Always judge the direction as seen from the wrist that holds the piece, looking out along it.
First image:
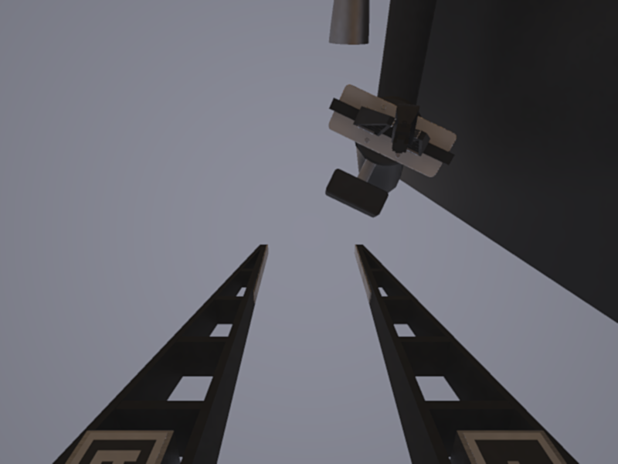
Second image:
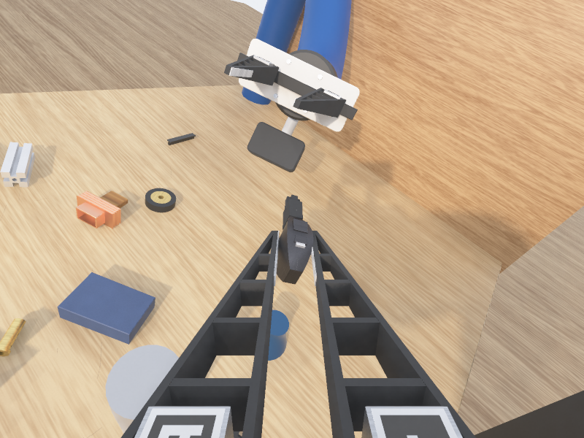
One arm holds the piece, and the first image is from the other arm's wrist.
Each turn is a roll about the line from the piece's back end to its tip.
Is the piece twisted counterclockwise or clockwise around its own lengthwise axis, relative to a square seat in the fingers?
Clockwise
